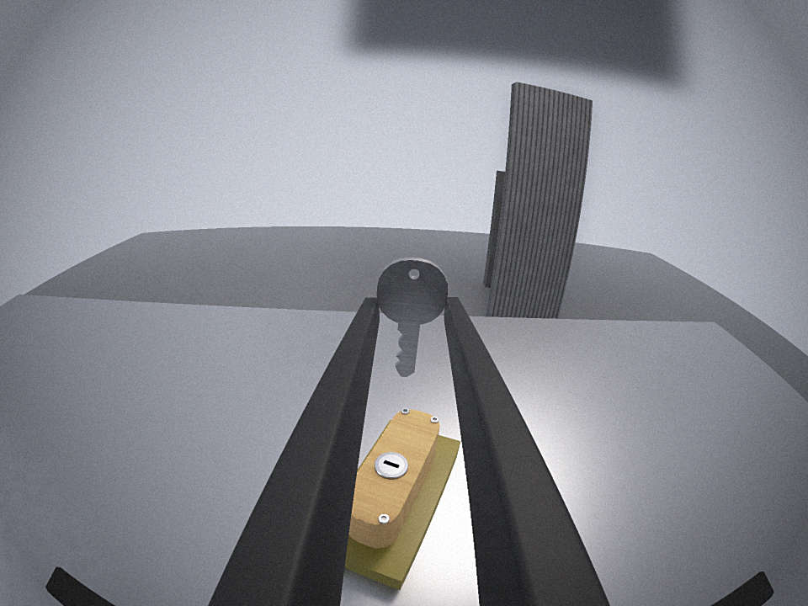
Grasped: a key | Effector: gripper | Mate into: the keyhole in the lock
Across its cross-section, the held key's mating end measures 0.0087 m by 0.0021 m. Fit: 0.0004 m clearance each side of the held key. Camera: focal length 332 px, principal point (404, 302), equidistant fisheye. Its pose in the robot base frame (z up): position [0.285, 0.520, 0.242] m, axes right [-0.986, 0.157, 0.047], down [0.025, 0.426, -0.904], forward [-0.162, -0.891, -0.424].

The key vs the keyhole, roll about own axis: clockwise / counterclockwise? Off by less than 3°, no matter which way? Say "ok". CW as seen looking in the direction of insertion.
Counterclockwise
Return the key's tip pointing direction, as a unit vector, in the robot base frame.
[0.03, -0.02, -1.00]
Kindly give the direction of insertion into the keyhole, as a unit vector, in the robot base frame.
[0.00, 0.00, -1.00]
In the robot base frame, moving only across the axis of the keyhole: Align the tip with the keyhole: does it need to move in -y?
Yes
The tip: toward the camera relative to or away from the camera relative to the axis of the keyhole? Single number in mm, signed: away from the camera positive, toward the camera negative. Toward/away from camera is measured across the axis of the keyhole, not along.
-2
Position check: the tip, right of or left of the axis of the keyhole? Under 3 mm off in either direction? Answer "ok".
Right
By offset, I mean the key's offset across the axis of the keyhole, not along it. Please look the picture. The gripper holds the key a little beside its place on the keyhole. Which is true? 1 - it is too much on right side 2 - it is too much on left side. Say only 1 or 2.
1
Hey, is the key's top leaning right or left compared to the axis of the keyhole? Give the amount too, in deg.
Right, 2°
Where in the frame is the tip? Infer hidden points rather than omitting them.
(403, 375)
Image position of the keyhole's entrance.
(391, 464)
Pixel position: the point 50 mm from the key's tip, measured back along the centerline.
(414, 268)
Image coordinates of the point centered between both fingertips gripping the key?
(411, 309)
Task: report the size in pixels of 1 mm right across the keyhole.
1.8
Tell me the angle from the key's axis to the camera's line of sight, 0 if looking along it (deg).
51°
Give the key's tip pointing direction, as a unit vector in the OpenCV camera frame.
[-0.08, 0.89, 0.44]
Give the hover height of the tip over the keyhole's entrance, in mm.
67 mm
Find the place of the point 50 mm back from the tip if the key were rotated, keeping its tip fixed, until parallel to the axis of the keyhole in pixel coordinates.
(410, 266)
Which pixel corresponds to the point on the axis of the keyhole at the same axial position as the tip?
(395, 372)
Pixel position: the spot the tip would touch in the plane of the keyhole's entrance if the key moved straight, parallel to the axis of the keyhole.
(398, 467)
